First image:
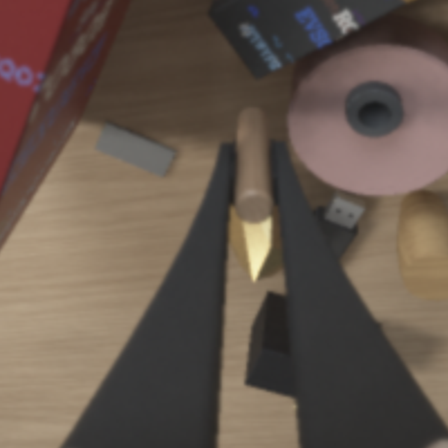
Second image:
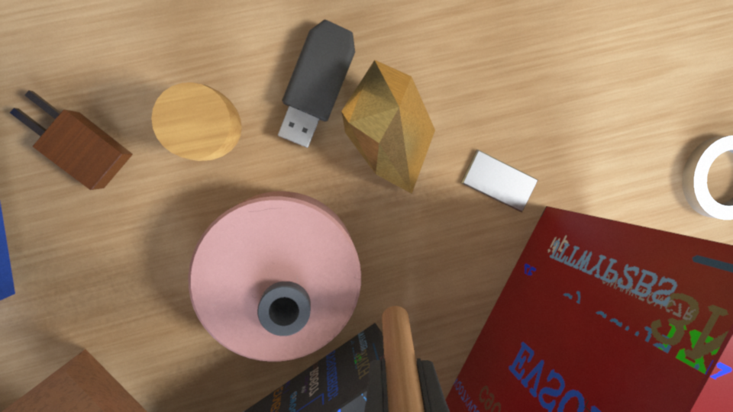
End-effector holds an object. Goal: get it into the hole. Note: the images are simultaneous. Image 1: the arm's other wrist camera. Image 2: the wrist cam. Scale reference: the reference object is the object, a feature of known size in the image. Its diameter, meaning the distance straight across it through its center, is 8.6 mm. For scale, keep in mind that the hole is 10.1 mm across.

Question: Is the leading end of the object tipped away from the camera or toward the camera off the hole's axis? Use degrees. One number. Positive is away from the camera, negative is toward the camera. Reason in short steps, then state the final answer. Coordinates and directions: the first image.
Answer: Leading end at (252, 119)
30 mm back along its center line: (253, 169)
If it were straight, that would be at (240, 189)
The difference has a component of 18.7 px toward the camera
At about 3.07 px/mm, that's 18.7 / 3.07 = 6.1 mm
Its back end leans asin(6.1 / 30) = 12° that way, so its leading end points away from the camera
Answer: 12
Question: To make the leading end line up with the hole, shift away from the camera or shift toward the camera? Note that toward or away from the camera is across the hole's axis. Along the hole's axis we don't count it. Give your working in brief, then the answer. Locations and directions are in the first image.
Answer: The first image: leading end at (252, 119), hole at (374, 115)
The second image: leading end at (395, 316), hole at (284, 311)
Let g be the gap along the axis, d the offset away from the first image's camera, and s the offset to the right in the first image
s ≈ -36.5 mm
In the first image it looks -2.4 mm out along the axis: 0.58 g + 0.8 d + 0.14 s = -2.4
In the second image it looks -4.8 mm out along the axis: 0.37 g - 0.9 d + 0.23 s = -4.8
Solving: g = 6.5 mm, d = -1.3 mm
Answer: away
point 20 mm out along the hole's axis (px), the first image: (380, 157)
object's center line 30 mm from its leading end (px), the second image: (402, 382)
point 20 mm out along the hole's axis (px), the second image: (278, 337)
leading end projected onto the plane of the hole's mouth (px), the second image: (391, 309)
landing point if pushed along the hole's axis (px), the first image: (255, 107)
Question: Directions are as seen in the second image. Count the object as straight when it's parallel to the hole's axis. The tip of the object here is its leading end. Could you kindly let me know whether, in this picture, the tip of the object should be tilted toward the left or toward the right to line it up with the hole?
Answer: The tip should be tilted toward the left.
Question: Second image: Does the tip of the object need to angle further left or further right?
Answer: Further left
